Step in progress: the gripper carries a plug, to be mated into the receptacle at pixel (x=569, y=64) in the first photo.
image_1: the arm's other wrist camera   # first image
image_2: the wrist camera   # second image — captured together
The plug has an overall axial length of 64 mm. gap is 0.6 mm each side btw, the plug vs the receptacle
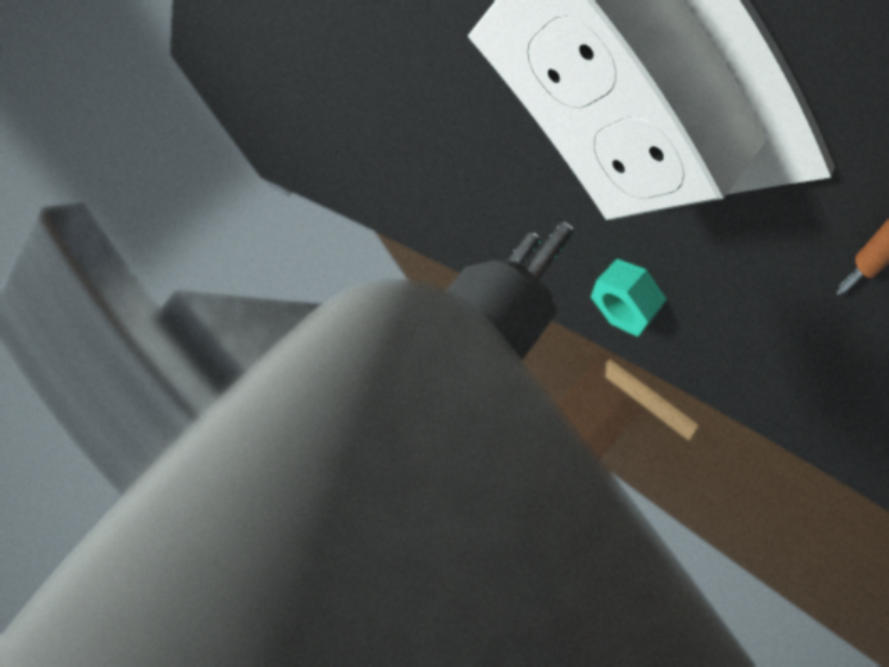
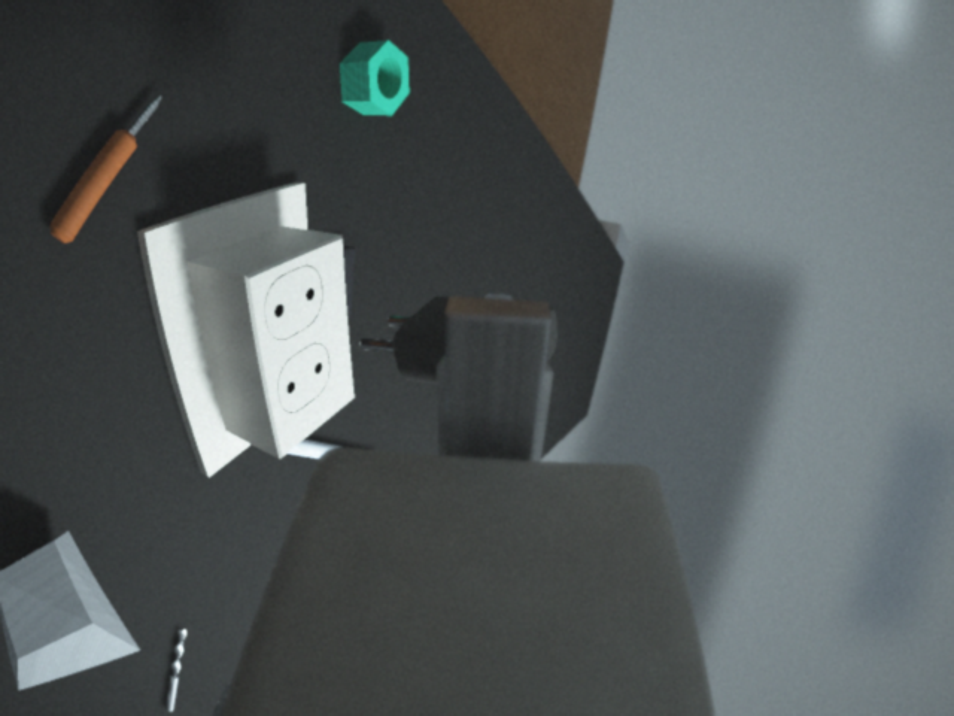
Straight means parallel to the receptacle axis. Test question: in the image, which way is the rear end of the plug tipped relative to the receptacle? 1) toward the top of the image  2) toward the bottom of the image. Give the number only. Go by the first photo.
2
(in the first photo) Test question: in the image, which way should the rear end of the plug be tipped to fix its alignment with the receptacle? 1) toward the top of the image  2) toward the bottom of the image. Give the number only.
1
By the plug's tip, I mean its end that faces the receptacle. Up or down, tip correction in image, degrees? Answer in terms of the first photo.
Down 9°
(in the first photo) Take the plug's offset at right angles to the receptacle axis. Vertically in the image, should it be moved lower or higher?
Higher
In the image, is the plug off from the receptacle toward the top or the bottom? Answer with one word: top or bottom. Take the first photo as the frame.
bottom
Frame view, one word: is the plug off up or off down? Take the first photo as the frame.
down
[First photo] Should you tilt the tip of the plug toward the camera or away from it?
away
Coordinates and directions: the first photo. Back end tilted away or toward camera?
away
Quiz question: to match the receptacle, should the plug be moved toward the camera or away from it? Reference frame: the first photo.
Toward it
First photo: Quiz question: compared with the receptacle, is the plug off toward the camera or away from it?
Away from it
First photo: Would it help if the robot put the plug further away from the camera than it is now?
No
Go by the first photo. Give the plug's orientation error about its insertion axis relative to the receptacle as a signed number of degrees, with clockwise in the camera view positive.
-3°
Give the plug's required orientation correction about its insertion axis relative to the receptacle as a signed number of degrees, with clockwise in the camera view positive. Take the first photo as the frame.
3°
